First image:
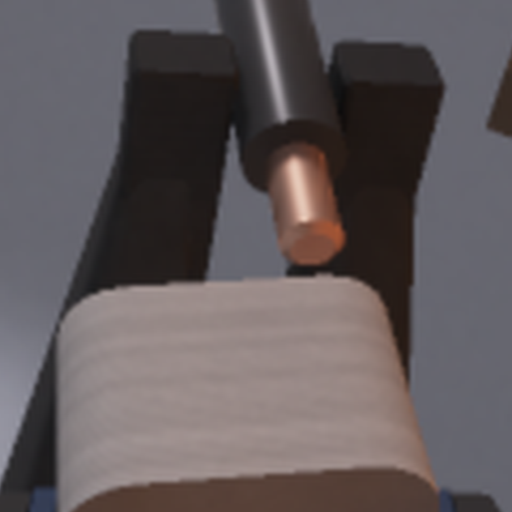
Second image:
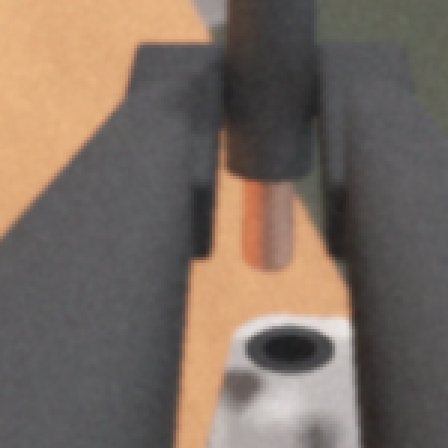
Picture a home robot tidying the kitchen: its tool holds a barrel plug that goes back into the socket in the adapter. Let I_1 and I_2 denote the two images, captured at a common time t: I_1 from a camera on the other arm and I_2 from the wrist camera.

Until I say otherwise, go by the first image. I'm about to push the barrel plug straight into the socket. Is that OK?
Not yet. Tilt the barrel plug's tail end 5° away from the camera, pivoting on its tip. Shift the barrel plug 3 mm left and 1 mm away from the camera. Then slide it straight in.
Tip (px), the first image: (312, 249)
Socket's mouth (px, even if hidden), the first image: (299, 341)
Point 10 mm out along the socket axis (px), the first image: (281, 255)
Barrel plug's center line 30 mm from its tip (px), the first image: (266, 29)
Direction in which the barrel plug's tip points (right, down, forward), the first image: [0.12, 0.66, -0.74]
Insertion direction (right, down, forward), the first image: [0.11, 0.59, -0.80]
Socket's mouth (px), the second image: (289, 349)
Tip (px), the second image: (267, 265)
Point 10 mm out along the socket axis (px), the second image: (289, 265)
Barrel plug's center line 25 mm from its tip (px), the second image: (270, 39)
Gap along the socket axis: 9 mm
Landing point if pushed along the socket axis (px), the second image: (267, 342)
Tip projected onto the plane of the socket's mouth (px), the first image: (331, 329)
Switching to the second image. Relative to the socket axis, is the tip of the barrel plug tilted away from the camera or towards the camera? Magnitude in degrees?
Towards, 5°
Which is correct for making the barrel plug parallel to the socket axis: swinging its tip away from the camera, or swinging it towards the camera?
Away
